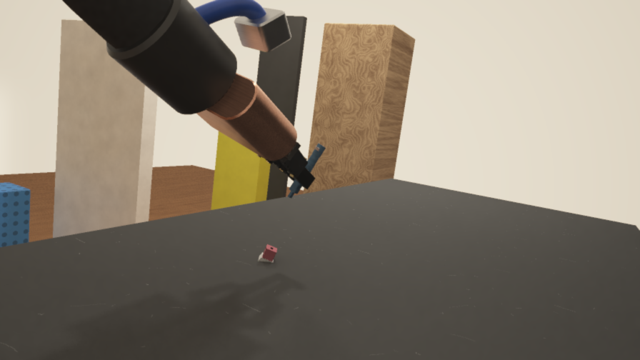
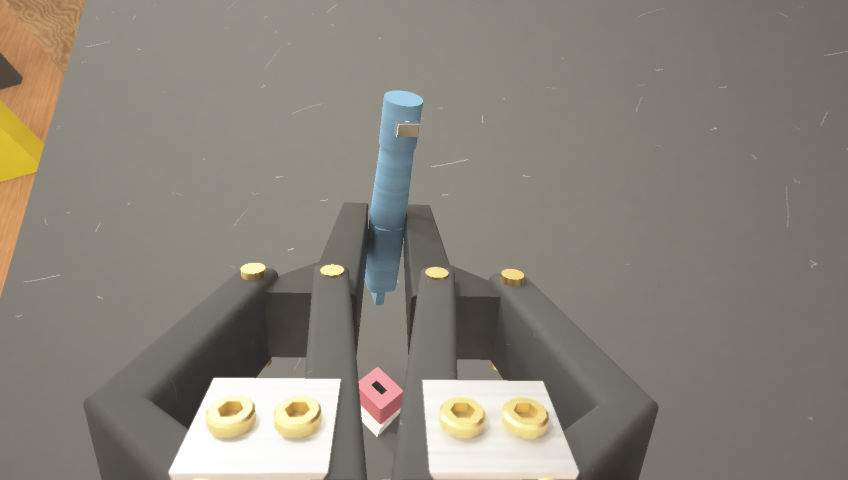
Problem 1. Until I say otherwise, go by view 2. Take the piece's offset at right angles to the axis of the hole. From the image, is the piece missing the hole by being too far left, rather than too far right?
Yes
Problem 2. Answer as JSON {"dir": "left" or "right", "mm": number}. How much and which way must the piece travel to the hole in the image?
{"dir": "right", "mm": 1.2}
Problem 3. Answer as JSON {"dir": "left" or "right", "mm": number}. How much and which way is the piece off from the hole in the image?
{"dir": "left", "mm": 1.2}
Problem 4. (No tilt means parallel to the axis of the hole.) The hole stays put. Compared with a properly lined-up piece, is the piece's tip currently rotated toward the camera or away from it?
The tip is rotated 6° toward the camera.
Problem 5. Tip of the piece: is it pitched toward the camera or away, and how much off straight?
Toward, 6°
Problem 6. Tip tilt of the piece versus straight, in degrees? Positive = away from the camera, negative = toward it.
-6°
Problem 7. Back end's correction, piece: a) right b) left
b
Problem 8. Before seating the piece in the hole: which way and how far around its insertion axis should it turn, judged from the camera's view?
counterclockwise 29°
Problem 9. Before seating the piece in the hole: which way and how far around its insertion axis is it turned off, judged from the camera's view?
clockwise 29°
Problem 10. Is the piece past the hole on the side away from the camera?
No
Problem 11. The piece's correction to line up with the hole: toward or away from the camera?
Away
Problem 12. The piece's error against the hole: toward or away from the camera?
Toward
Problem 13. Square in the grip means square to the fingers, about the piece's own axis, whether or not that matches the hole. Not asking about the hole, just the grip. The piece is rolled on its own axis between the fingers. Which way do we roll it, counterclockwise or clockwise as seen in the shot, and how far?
Clockwise, 15°
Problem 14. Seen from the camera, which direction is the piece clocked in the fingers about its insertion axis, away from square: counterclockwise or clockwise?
counterclockwise
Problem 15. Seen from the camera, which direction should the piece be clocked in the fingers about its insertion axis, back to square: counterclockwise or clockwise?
clockwise
